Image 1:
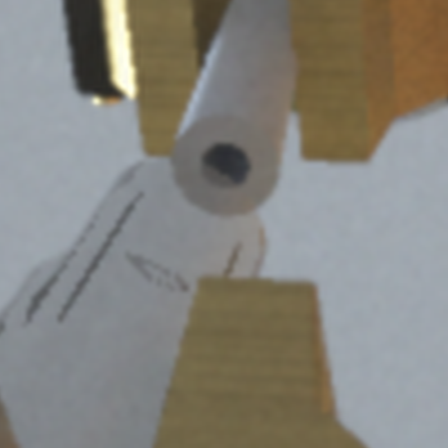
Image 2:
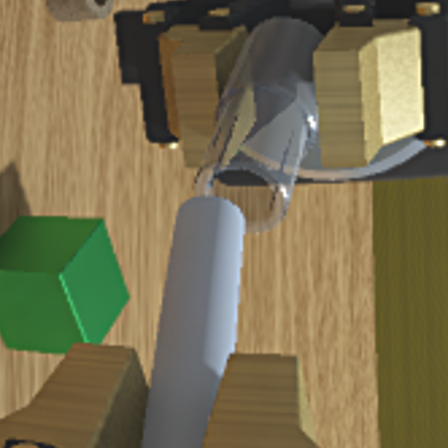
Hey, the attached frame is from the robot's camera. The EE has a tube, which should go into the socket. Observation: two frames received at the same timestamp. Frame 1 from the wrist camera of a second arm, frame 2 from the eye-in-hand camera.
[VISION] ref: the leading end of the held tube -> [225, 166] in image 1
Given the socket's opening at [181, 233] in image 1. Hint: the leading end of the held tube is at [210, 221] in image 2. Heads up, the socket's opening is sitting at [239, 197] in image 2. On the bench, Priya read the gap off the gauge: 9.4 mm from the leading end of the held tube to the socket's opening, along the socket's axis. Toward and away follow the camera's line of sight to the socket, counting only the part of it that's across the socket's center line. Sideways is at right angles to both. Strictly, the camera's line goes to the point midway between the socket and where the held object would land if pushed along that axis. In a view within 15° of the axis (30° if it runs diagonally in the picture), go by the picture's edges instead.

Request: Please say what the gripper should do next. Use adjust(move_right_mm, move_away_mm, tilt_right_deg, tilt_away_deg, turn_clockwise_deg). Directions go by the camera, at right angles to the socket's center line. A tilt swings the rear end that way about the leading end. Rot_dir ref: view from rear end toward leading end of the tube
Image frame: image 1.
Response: adjust(-0.6, 3.5, 5, -7, 0)

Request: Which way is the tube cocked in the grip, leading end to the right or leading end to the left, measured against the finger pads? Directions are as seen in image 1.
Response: Right
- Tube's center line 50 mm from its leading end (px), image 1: [263, 30]
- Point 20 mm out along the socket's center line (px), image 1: [228, 147]
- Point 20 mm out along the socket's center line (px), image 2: [212, 281]
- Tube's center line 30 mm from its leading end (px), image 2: [192, 377]
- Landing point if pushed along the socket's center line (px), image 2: [223, 184]
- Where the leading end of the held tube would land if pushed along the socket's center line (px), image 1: [202, 208]

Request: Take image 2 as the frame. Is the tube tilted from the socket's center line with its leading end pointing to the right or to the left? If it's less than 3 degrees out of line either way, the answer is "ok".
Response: Left

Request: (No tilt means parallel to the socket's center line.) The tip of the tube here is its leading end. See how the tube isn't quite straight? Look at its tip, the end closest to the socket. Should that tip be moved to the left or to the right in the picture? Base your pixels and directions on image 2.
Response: Right
